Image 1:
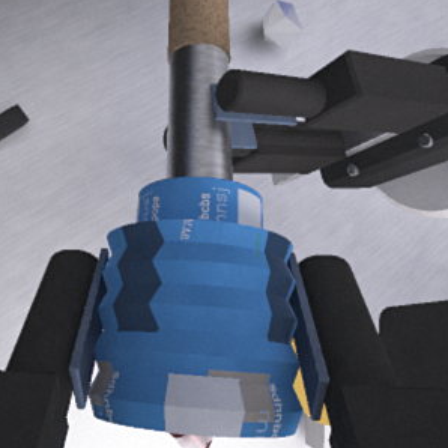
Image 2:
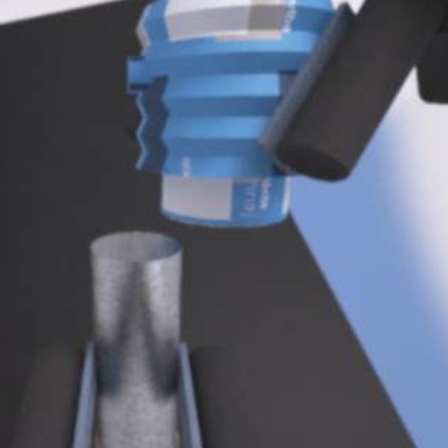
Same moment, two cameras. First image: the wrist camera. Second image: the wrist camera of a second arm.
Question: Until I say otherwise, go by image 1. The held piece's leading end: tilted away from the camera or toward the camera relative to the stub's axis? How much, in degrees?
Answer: Away, 2°

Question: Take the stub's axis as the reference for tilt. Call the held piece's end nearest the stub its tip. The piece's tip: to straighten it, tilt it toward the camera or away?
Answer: Toward, by 2°.

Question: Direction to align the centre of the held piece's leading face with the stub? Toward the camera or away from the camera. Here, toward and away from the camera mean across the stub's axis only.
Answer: Away

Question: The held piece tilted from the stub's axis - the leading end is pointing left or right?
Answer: Right

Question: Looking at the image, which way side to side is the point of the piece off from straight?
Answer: Right

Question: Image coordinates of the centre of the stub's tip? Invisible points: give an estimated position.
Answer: x=199, y=209

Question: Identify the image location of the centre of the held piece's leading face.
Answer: x=199, y=198

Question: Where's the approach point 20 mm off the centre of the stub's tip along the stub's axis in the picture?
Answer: x=199, y=280

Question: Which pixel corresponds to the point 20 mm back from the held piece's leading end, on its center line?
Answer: x=196, y=285

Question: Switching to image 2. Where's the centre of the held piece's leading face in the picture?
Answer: x=221, y=212

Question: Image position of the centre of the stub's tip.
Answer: x=135, y=245

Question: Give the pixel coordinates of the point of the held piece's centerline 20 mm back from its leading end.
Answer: x=226, y=128

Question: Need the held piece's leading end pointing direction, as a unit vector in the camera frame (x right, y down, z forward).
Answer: [0.01, 0.97, 0.24]

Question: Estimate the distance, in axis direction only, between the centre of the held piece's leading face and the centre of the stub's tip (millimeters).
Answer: 4.4 mm

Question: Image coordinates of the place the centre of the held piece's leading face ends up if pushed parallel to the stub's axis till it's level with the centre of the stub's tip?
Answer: x=221, y=229

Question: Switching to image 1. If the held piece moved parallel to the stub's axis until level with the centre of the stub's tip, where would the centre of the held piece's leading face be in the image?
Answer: x=199, y=181
